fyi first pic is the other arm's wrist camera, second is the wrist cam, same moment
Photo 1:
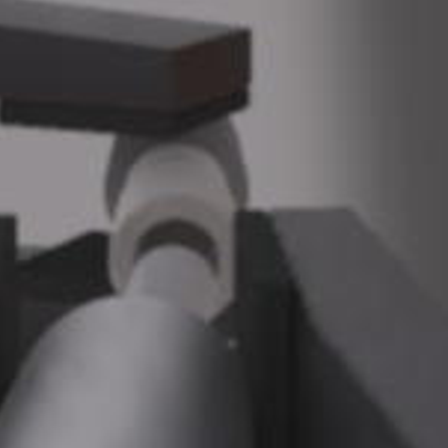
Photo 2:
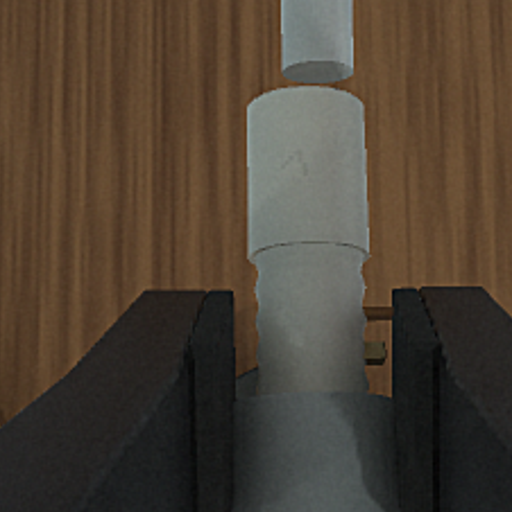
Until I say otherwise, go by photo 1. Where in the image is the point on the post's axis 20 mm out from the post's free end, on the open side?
[191, 227]
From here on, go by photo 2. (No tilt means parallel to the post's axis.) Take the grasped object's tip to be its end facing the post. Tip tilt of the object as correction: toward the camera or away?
As correction, the tip should be tilted 5° toward the camera.
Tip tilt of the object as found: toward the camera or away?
As found, the tip is tilted 5° away from the camera.
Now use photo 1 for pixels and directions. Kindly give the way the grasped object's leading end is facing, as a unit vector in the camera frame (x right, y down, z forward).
[-0.05, 0.14, -0.99]
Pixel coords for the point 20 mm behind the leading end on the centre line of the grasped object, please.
[176, 207]
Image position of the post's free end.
[173, 288]
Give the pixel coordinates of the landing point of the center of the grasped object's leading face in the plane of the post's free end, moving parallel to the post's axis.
[173, 272]
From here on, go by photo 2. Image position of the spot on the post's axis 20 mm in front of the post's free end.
[322, 285]
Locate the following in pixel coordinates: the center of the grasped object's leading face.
[305, 107]
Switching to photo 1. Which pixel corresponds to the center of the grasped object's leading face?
[176, 261]
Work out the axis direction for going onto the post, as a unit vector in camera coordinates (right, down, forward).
[-0.13, 0.15, -0.98]
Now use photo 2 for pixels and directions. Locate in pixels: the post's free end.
[317, 72]
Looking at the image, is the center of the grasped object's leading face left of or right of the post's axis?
left
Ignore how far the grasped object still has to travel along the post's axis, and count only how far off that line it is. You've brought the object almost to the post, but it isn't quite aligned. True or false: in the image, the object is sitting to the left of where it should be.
True
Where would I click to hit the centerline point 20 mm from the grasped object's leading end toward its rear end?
[310, 319]
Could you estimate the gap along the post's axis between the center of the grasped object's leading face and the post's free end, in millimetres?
3.3
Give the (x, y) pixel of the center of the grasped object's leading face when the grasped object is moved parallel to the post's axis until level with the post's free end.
[304, 72]
